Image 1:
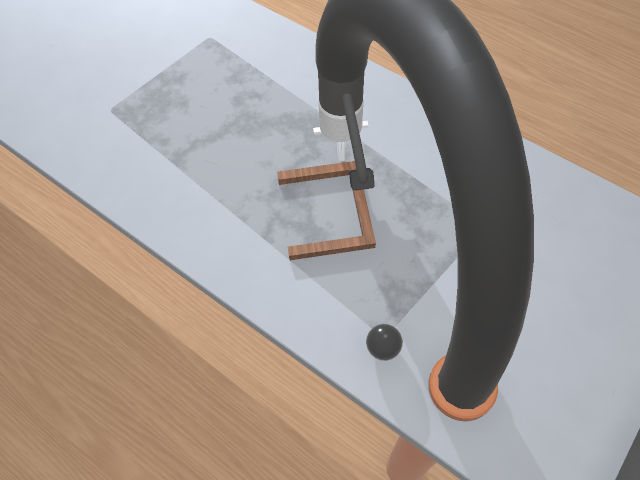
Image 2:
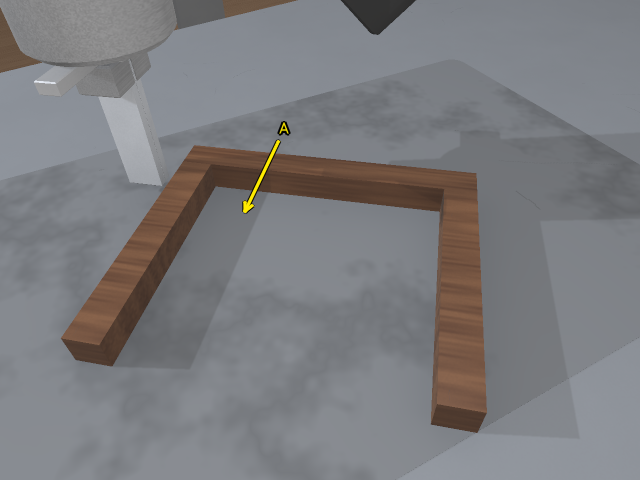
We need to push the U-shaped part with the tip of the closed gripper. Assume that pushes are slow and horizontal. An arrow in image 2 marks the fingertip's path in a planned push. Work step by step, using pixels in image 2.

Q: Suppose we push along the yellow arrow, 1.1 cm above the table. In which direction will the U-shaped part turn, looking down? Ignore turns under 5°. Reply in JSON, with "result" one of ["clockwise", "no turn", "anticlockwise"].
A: Center of mass: (310, 227)
Path: (278, 141) to (245, 211)
Looking along the push, its line passes 3.4 cm right of the center of mass.
Pushing on the right turns it counterclockwise.
Answer: {"result": "anticlockwise"}
